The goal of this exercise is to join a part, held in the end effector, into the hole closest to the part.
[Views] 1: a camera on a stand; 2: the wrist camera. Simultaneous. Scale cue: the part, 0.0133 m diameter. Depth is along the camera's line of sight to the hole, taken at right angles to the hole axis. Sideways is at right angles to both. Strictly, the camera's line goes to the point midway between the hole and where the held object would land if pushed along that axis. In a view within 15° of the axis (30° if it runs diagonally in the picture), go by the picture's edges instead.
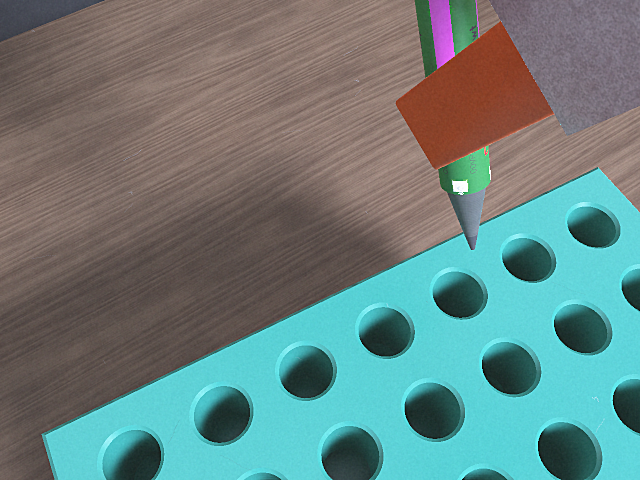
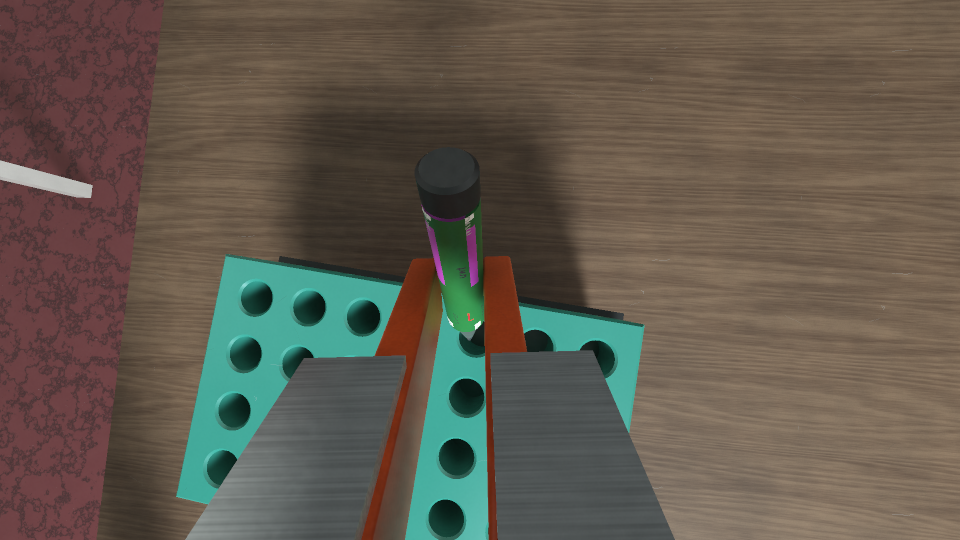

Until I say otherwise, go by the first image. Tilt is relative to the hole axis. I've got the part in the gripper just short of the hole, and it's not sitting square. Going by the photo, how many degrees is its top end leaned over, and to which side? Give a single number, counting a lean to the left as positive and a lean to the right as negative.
23°
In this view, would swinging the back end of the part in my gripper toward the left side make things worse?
Yes
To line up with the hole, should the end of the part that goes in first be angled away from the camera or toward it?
away
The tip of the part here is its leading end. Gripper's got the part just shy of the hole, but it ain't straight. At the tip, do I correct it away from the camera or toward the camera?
Away
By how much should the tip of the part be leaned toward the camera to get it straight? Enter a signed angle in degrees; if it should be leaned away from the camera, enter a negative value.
-15°
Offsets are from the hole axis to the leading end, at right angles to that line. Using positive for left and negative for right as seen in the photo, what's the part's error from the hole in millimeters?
+1.8 mm
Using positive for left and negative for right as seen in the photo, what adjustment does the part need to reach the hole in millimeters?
-1.8 mm
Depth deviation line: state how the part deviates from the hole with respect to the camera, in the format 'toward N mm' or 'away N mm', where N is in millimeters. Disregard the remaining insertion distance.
away 0.7 mm
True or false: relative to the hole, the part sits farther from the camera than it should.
True
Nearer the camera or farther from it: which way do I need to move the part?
Nearer the camera.
